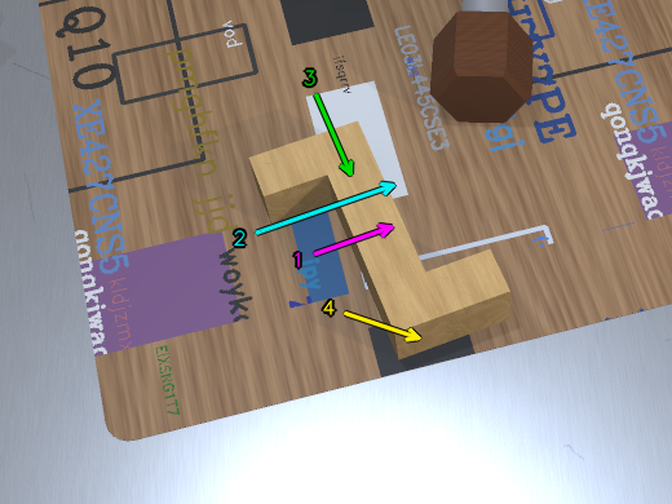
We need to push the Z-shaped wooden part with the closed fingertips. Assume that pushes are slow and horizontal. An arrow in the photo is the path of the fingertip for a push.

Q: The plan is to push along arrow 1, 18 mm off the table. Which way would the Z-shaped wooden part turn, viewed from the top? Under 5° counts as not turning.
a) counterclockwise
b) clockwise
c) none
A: c
